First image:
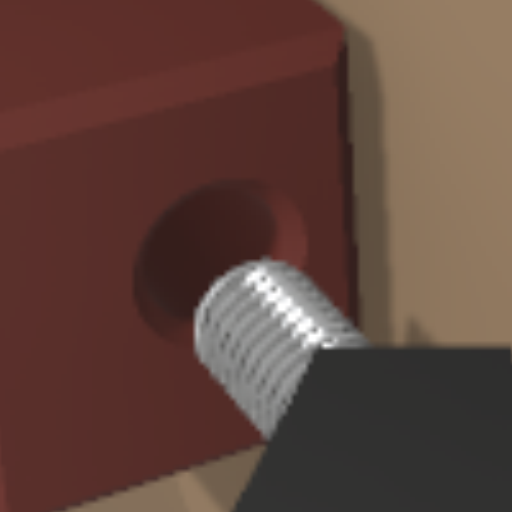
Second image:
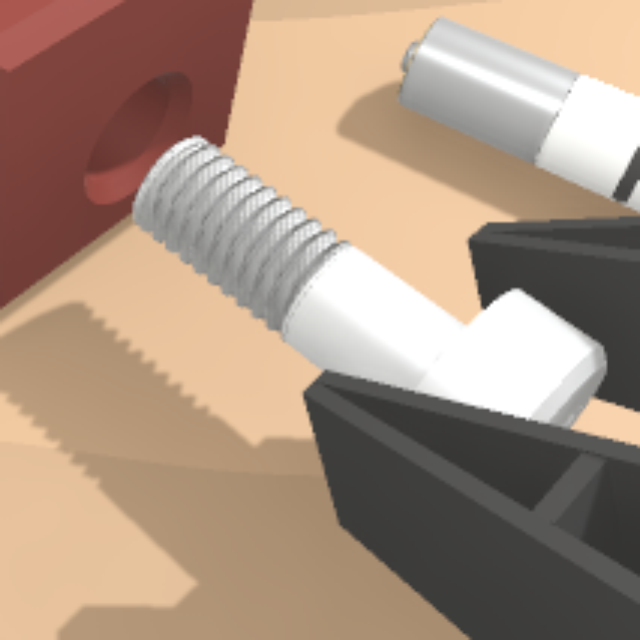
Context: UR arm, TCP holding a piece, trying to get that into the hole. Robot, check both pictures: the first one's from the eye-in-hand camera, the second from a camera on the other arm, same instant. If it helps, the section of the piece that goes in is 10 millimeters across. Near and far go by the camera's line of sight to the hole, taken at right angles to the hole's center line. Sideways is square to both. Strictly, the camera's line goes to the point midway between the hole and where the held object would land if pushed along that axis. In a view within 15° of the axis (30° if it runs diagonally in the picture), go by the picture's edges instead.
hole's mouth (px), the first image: [220, 264]
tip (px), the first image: [251, 315]
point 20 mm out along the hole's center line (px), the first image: [337, 391]
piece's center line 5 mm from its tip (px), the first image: [280, 347]
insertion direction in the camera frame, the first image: [-0.50, -0.38, 0.78]
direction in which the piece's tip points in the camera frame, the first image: [-0.50, -0.39, 0.78]
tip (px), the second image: [168, 180]
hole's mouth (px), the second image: [139, 139]
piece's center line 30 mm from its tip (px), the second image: [455, 396]
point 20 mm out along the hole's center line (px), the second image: [315, 266]
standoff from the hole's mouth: 5.2 mm
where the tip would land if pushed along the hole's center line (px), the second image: [126, 149]
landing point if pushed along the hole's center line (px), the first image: [223, 284]
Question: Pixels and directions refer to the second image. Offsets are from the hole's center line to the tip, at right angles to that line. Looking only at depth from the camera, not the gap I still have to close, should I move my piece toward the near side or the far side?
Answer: Toward the far side.
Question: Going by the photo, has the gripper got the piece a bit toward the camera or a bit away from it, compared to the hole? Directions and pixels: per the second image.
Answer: A bit toward the camera, 1.1 mm.
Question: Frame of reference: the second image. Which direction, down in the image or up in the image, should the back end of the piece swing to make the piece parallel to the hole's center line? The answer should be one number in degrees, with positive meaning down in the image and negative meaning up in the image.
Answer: 0
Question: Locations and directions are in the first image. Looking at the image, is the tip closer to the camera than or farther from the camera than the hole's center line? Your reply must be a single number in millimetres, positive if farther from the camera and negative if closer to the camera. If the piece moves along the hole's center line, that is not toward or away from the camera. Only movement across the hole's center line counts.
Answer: 1.6
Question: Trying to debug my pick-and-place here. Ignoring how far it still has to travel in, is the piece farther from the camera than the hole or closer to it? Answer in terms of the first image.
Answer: Farther
